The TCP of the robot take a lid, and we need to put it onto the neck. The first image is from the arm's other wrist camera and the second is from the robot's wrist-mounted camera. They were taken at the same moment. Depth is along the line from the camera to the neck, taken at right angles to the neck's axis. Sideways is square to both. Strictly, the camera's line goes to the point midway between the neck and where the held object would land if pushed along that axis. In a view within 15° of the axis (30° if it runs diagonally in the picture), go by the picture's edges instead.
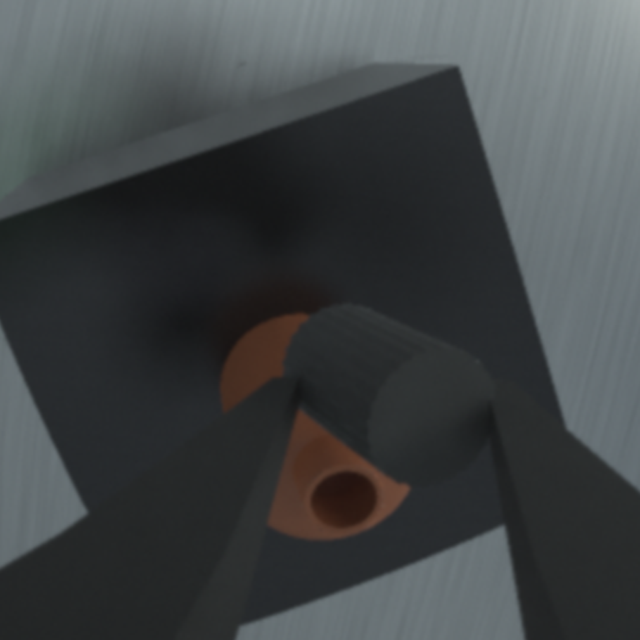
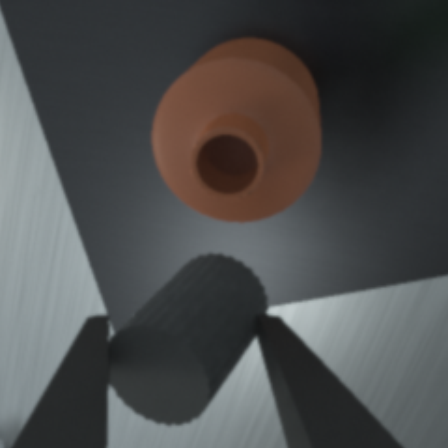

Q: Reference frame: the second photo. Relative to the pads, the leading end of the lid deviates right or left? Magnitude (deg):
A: 30 deg right
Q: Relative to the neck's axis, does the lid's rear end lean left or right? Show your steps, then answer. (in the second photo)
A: Leading end at (221, 299)
20 mm back along its center line: (177, 350)
If it were straight, that would be at (206, 352)
The difference has a component of 27.5 px left
At about 5.78 px/mm, that's 27.5 / 5.78 = 4.8 mm
Its rear end leans asin(4.8 / 20) = 14° that way, so its leading end points right
=> Left
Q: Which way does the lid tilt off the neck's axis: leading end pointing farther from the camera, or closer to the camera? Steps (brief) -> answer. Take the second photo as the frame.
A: Leading end at (221, 299)
20 mm back along its center line: (177, 350)
If it were straight, that would be at (206, 352)
The difference has a component of 9.7 px farther from the camera
At about 4.85 px/mm, that's 9.7 / 4.85 = 2.0 mm
Its rear end leans asin(2.0 / 20) = 6° that way, so its leading end points closer to the camera
=> Closer
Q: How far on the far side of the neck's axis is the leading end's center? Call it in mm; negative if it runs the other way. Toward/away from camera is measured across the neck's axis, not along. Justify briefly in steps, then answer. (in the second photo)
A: The second photo: leading end at (221, 299), neck at (227, 164)
The first photo: leading end at (340, 363), neck at (344, 500)
Let g be the gap along the axis, d the offset away from the second photo's camera, and s the offset to the right in the second photo
s ≈ 6.8 mm
In the second photo it looks 24.7 mm out along the axis: 0.3 g + 0.95 d - 0.08 s = 24.7
In the first photo it looks -20.6 mm out along the axis: 0.51 g - 0.74 d - 0.45 s = -20.6
Solving: g = 2.9 mm, d = 25.7 mm
=> +25.7
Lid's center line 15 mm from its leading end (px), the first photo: (385, 390)
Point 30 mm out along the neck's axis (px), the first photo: (385, 595)
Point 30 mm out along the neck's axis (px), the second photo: (203, 222)
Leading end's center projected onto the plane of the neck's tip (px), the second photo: (223, 292)
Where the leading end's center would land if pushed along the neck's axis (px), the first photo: (337, 357)
